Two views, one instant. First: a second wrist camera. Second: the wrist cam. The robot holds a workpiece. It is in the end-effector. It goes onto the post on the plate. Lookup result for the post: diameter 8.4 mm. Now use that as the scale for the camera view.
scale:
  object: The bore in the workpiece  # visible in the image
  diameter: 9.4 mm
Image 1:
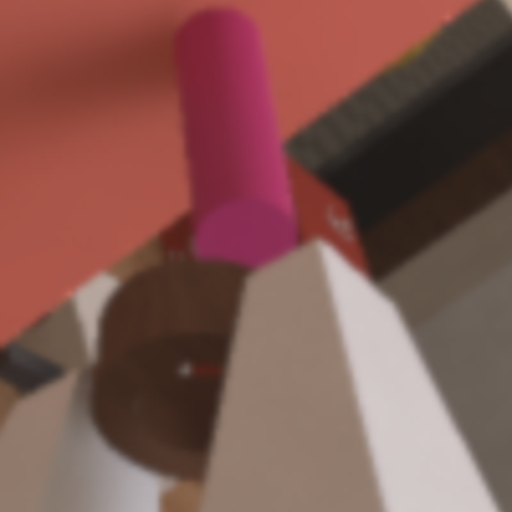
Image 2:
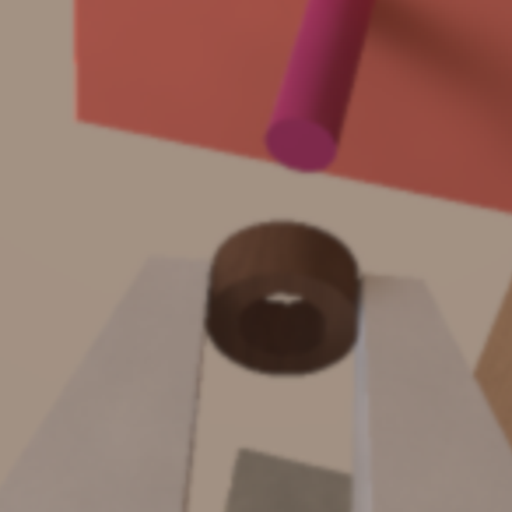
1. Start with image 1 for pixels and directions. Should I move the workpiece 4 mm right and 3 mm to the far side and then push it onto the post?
No. Swing the workpiece's back end 7° right and 7° to the near side, pivoting on its leading end. Then make that move, and push it straight on.
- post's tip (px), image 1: (246, 241)
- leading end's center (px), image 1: (205, 331)
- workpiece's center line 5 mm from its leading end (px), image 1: (202, 385)
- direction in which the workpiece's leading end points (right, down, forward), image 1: [0.05, -0.54, 0.84]
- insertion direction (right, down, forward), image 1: [-0.06, -0.42, 0.90]
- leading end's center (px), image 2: (285, 271)
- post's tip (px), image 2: (300, 145)
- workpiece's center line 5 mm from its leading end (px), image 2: (283, 308)
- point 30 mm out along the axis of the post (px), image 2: (238, 363)
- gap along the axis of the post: 14 mm
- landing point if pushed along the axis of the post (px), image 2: (309, 179)
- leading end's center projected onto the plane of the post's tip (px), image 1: (192, 214)
